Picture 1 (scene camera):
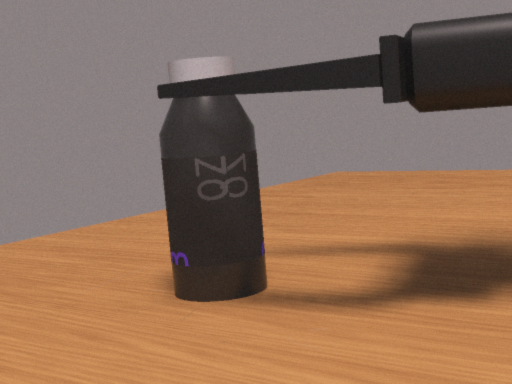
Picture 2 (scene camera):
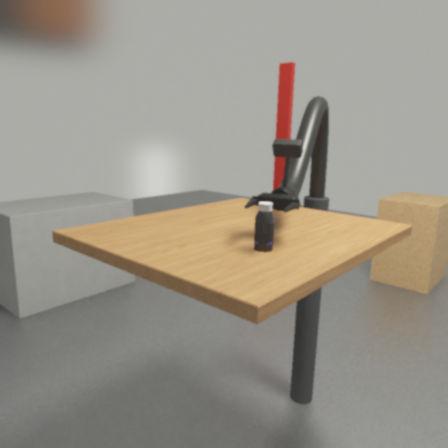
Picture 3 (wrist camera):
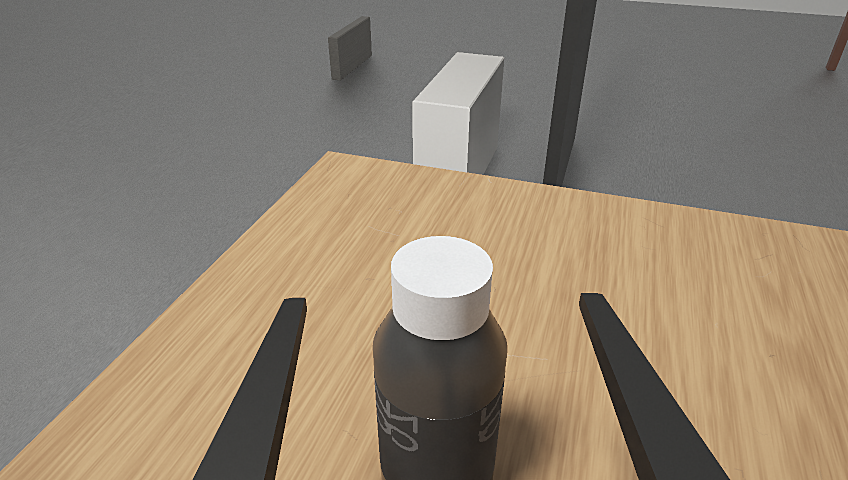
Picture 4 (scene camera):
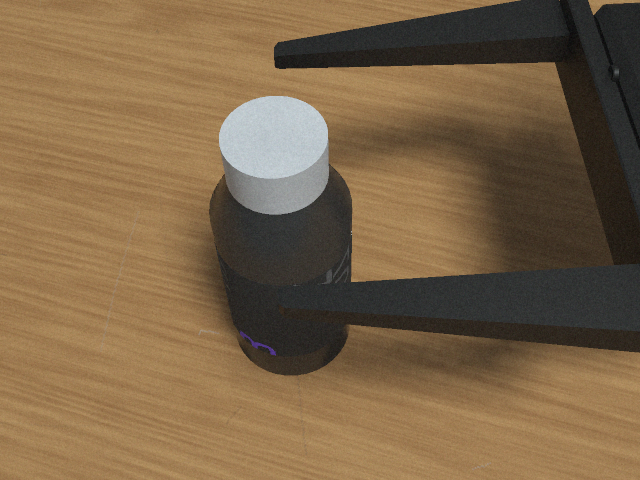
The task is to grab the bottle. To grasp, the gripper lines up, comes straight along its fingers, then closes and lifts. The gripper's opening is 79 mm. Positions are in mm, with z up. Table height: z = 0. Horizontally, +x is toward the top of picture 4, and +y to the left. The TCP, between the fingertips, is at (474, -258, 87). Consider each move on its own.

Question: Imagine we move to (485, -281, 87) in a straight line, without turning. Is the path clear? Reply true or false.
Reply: true

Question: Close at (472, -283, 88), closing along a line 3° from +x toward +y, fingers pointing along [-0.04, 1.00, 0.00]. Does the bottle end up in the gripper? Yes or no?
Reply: No

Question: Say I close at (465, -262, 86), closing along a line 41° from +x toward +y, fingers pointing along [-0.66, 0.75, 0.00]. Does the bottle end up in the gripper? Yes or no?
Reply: Yes

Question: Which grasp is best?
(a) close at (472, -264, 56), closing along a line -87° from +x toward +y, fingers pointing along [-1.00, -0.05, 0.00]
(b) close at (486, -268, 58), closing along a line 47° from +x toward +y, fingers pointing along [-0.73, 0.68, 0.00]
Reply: (a)

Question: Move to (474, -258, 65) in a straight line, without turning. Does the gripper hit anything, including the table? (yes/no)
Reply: no

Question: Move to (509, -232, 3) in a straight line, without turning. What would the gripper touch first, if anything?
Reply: The bottle

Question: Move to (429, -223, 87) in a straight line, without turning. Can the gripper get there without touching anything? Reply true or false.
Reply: false

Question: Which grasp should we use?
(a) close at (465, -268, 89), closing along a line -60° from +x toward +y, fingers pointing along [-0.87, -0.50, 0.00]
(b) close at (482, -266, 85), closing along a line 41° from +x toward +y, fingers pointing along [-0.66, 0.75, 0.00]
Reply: (a)

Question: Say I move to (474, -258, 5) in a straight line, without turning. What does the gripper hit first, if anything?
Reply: The table

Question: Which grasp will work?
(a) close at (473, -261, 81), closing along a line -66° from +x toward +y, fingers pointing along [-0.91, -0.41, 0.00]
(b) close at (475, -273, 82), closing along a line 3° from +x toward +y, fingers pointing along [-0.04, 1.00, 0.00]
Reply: (a)
